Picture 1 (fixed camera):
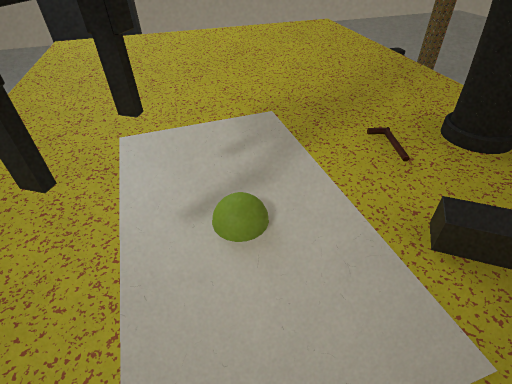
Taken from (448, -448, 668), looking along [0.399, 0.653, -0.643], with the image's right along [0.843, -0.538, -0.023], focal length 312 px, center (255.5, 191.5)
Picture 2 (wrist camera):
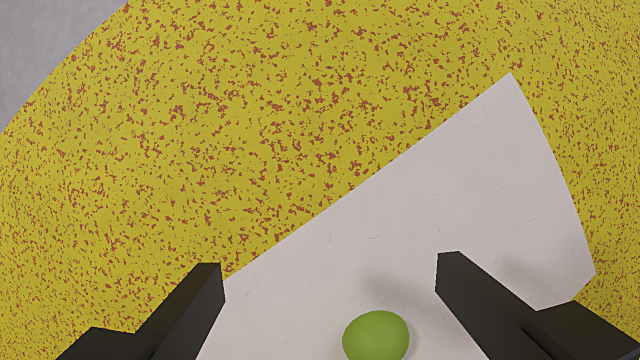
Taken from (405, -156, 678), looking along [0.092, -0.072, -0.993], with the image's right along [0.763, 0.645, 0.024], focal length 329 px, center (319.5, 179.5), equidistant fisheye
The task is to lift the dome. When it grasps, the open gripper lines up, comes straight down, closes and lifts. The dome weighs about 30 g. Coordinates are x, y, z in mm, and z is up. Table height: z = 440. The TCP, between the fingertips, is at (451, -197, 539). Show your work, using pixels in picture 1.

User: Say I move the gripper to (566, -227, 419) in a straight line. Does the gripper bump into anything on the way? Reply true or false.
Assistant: Path of the gripper's tip: (93, 145) to (243, 218)
Height above the table: 99 mm to -21 mm
After 140 mm, a finger hits the table at (234, 176).
Answer: true
